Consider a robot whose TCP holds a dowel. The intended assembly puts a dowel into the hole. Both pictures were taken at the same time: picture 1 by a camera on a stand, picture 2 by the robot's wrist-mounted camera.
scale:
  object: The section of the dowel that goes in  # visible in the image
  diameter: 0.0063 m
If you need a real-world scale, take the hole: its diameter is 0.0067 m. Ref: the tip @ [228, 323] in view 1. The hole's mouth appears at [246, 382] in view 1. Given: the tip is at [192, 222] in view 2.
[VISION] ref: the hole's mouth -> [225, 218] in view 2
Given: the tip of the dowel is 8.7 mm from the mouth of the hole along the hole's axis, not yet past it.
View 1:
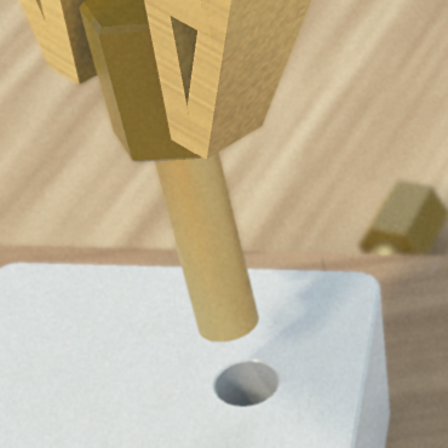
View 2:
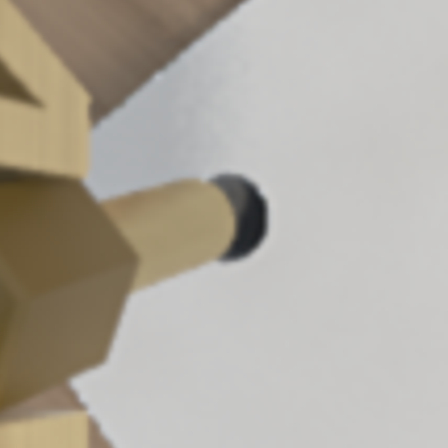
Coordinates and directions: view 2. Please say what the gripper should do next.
Swing the dowel's tail end 8 degrees up in the image, pivoting on its tip. Shift the dowel 1 mm away from the camera. Then guide it straight in.
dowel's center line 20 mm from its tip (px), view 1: [187, 158]
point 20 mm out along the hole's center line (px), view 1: [226, 236]
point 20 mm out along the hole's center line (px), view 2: [114, 211]
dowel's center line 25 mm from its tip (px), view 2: [28, 276]
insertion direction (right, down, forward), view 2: [0.29, -0.07, 0.95]
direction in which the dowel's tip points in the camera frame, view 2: [0.30, -0.21, 0.93]
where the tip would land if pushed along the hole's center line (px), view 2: [236, 224]
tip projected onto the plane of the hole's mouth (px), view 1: [237, 384]
